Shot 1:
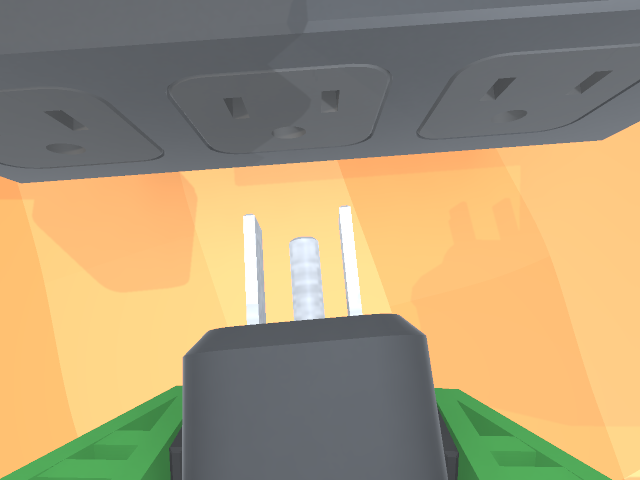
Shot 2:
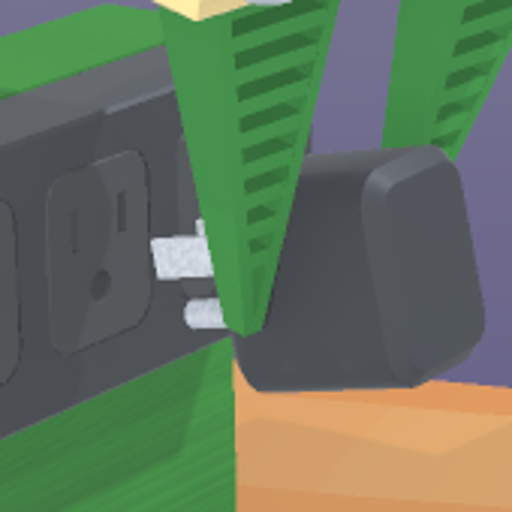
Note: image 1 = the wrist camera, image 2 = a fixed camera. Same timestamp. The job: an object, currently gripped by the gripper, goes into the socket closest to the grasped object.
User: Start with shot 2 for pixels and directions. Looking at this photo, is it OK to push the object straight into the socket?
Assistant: No. Tilt the object's rear end 11 degrees toward the bottom of the picture and 4 degrees to the far side, pivoting on its tip. Move the object 2 mm toward the top of the picture and 2 mm to the near side. Then slide it straight in.
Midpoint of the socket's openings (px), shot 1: (286, 119)
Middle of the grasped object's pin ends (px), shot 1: (300, 228)
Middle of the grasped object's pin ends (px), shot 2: (184, 279)
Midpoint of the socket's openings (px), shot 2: (99, 252)
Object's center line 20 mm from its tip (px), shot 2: (285, 273)
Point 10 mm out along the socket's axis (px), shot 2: (149, 261)
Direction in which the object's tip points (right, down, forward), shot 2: [-0.83, -0.02, 0.55]
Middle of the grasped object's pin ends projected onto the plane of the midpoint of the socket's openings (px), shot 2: (103, 264)
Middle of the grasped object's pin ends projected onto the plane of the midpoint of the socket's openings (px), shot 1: (293, 124)
